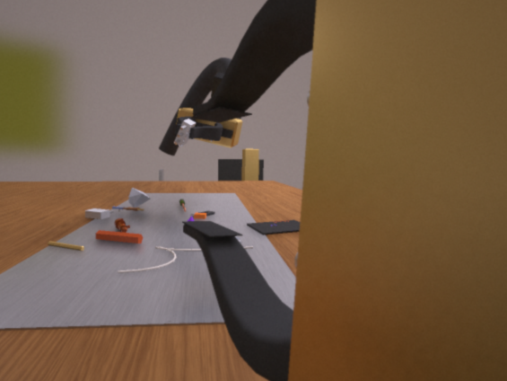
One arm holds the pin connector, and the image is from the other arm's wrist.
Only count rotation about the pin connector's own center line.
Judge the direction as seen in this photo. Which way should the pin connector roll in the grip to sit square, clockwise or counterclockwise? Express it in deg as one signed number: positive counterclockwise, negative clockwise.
+17
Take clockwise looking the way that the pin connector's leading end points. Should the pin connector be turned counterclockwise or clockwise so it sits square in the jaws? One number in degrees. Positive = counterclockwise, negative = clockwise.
-17
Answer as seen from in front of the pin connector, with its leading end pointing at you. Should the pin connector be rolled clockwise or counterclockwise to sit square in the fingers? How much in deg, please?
counterclockwise, 17 degrees
